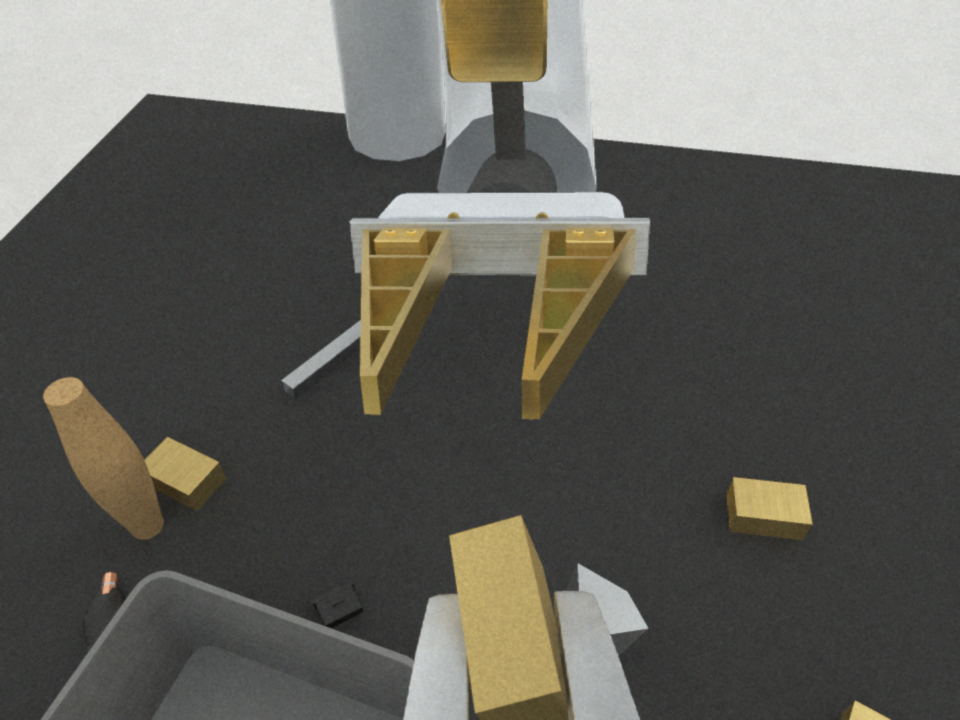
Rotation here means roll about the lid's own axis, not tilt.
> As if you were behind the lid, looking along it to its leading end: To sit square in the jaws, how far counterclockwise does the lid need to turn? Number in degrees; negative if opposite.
-14

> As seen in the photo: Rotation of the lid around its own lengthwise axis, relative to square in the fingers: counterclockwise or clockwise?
Counterclockwise

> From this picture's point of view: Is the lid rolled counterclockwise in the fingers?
Yes

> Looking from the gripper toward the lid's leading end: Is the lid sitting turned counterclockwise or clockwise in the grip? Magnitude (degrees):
Counterclockwise, 14°

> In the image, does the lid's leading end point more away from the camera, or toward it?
Away
